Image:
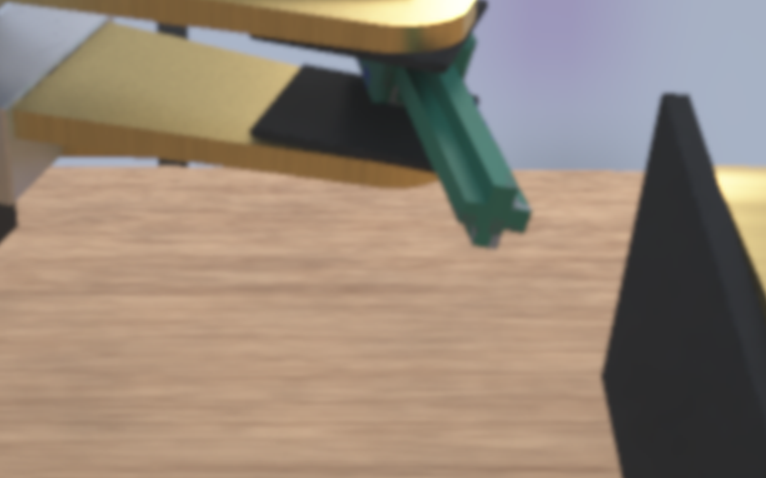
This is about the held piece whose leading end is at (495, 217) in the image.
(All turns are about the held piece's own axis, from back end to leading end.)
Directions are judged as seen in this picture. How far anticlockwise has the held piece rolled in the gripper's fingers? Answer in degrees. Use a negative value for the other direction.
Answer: -14
